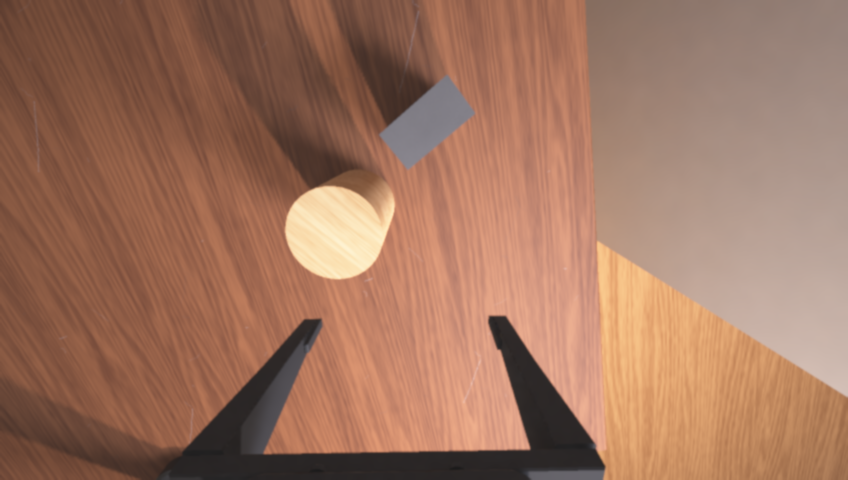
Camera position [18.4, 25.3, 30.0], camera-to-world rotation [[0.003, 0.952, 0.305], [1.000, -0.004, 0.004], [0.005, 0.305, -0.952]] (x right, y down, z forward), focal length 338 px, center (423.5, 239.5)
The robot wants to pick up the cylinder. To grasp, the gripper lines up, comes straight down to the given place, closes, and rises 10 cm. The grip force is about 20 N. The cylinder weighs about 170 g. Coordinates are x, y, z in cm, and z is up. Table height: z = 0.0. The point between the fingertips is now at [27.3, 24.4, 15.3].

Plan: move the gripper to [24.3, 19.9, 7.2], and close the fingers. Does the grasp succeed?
Yes

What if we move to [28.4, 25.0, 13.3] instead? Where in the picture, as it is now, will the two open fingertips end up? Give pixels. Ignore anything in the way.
[344, 320] and [490, 317]

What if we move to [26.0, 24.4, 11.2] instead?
[339, 266] and [476, 264]

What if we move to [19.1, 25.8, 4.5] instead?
[373, 143] and [486, 142]

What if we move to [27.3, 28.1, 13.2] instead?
[398, 301] and [546, 298]
